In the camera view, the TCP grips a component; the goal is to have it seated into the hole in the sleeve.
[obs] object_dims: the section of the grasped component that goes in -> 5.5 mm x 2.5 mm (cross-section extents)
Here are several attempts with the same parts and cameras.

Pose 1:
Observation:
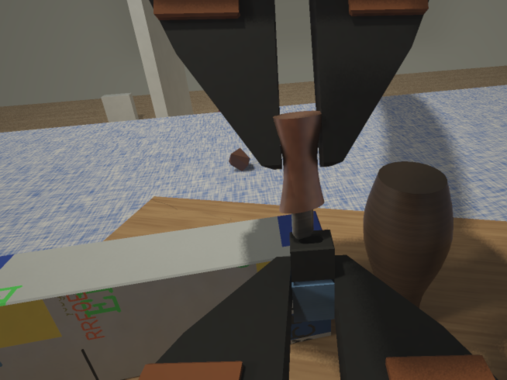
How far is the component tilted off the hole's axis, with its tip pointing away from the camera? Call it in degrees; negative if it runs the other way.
0.0
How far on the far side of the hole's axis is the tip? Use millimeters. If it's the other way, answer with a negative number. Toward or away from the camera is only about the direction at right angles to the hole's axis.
0
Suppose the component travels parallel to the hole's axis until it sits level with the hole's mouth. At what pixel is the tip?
(303, 238)

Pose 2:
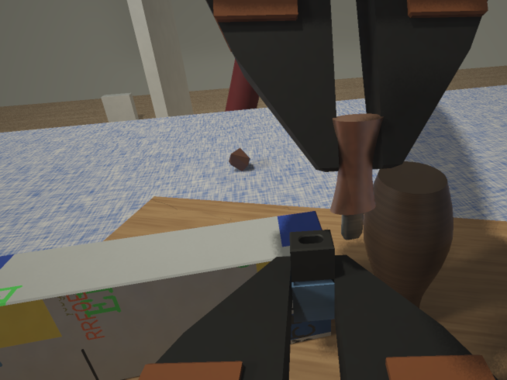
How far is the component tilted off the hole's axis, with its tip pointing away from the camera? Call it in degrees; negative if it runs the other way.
1.6
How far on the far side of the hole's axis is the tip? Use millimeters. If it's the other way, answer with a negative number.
1
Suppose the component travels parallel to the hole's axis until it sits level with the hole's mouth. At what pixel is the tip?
(351, 237)

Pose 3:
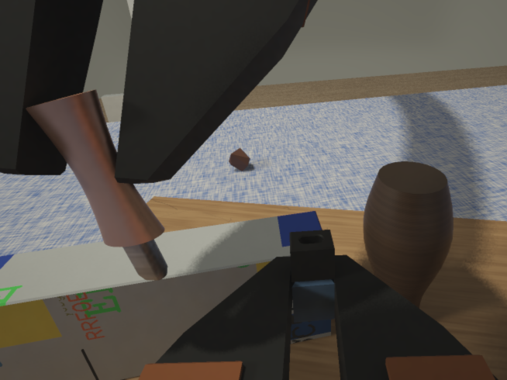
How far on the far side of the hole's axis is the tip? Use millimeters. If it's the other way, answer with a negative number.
-16
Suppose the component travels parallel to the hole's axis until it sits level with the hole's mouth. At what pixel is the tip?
(167, 322)

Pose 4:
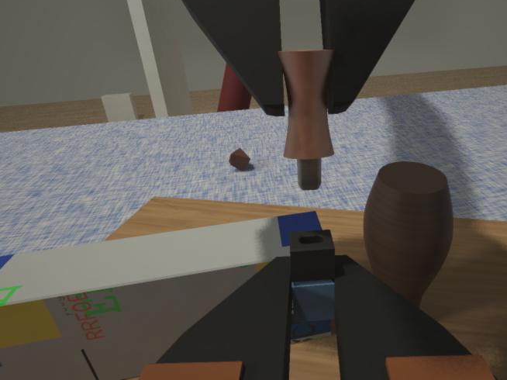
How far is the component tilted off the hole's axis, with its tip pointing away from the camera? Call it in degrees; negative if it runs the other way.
0.0
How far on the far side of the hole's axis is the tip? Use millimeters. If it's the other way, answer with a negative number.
0
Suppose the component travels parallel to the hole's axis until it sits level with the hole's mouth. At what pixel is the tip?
(311, 238)

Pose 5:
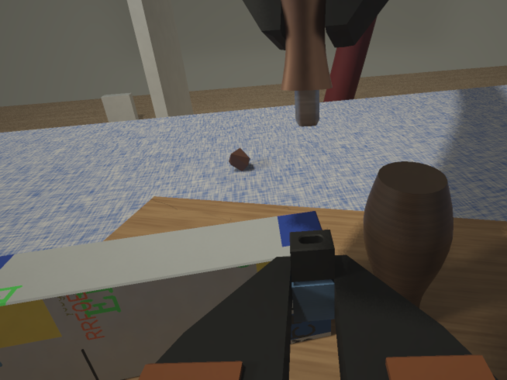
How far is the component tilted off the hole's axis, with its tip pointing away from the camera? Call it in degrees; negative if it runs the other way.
0.0
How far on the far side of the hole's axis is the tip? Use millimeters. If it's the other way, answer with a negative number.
4
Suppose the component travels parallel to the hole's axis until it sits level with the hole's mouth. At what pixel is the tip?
(310, 229)

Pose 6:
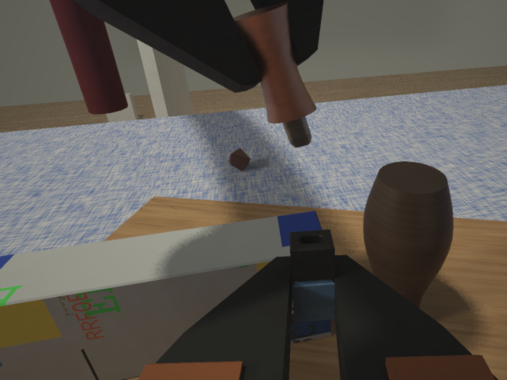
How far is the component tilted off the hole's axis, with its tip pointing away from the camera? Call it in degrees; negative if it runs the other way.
15.8
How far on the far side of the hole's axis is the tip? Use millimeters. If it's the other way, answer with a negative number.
5
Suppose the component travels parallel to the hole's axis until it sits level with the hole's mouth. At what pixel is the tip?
(304, 226)

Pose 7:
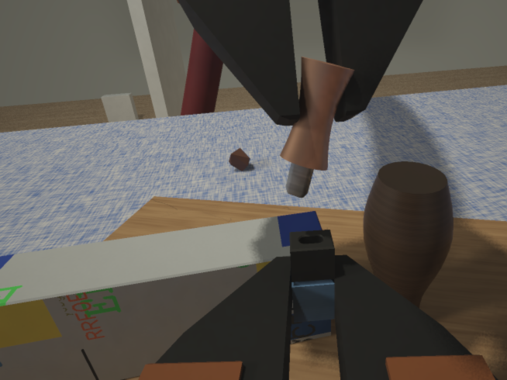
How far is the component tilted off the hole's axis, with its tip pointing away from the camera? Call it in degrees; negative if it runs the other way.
-0.4
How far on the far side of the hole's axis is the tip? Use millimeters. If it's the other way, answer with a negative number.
0
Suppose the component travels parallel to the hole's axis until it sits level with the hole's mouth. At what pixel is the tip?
(297, 238)

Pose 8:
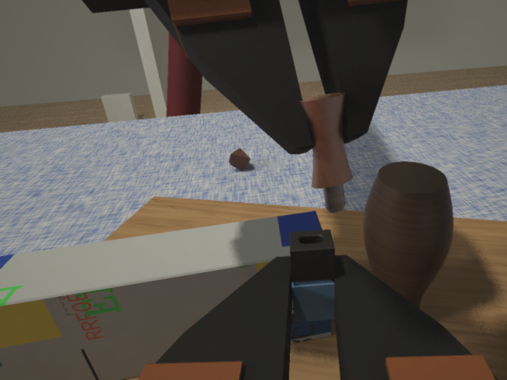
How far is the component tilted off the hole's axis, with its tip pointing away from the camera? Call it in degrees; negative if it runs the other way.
-0.7
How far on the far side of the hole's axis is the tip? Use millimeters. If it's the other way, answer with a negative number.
8
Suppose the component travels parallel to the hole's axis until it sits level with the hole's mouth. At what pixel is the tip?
(335, 220)
